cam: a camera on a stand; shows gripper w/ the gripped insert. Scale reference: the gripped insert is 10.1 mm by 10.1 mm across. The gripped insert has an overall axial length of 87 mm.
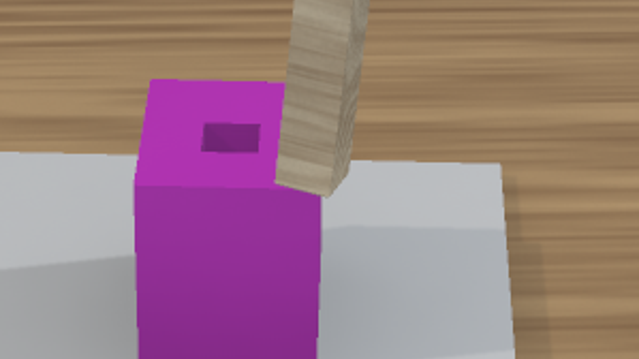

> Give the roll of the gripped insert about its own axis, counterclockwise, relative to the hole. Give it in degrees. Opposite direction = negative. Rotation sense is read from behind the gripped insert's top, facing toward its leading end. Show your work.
Across its leading end, its midline runs from [287, 173] to [336, 186]
Matched to the hole, that would run from [285, 177] to [337, 182]
So it's rolled about 19° clockwise
Answer: -19
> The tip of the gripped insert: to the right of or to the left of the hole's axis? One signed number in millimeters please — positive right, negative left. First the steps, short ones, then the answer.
Leading end at [311, 180], hole at [230, 137]
Gap along the axis ≈ 8.1 mm
Pushed straight in, it lands at [311, 219]
Its miss has a component of 80.6 px right
Scale that way ≈ 5.55 px/mm
Offset = 80.6 / 5.55 = 14.5 mm
Answer: +14.5
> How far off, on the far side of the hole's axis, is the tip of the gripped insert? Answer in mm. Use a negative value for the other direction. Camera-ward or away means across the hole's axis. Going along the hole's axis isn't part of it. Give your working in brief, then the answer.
Leading end at [311, 180], hole at [230, 137]
Gap along the axis ≈ 8.1 mm
Pushed straight in, it lands at [311, 219]
Its miss has a component of 81.3 px to the near side
Scale that way ≈ 2.92 px/mm
Offset = 81.3 / 2.92 = 27.8 mm
Answer: -27.8
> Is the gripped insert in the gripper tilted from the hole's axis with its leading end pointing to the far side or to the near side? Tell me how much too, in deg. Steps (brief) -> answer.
If it were straight, the gripped insert would be seen about 58° from end-on
It's seen about 62° from end-on
Its top leans 62 - 58 = 4° to the far side, so its leading end points to the near side
Answer: near side, 4°
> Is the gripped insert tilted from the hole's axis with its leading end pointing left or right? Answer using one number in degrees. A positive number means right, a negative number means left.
-5
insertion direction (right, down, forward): [-0.02, 0.85, 0.53]
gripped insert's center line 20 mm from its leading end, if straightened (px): [313, 80]
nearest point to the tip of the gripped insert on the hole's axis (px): [230, 99]
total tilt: 6°
